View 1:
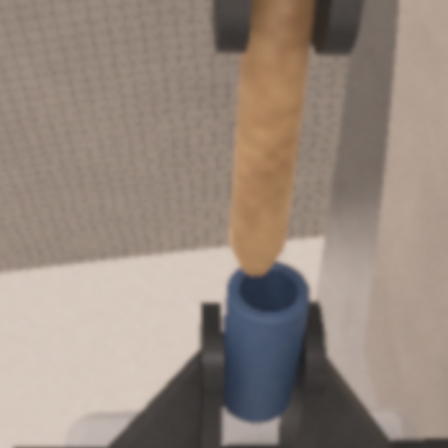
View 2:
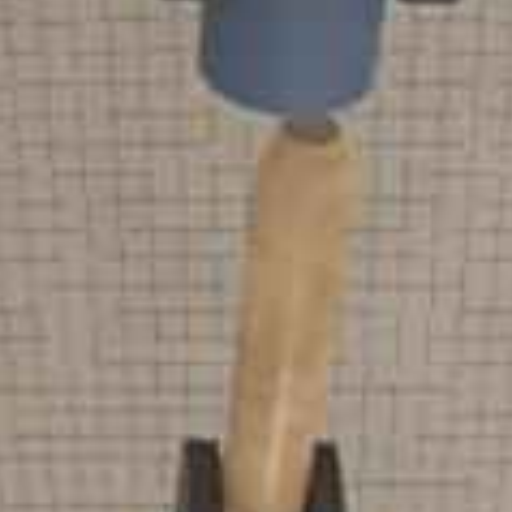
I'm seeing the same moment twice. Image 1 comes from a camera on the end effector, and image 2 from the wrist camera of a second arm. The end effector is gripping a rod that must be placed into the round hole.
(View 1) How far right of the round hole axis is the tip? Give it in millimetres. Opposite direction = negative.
-2
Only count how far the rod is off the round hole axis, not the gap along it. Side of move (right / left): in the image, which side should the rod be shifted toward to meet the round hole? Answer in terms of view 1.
Right
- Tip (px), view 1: (254, 263)
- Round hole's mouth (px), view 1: (268, 288)
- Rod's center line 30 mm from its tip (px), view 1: (273, 76)
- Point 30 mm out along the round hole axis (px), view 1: (290, 112)
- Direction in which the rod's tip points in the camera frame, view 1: [0.01, 0.62, 0.79]
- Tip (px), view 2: (311, 128)
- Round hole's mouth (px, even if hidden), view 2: (285, 71)
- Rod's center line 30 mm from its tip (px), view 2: (270, 432)
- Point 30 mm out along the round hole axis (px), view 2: (248, 394)
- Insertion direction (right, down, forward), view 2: [0.02, -0.65, -0.76]
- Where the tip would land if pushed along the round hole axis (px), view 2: (318, 70)
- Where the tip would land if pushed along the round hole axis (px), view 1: (252, 286)
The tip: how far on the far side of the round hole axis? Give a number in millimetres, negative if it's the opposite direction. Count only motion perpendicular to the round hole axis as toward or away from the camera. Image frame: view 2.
1
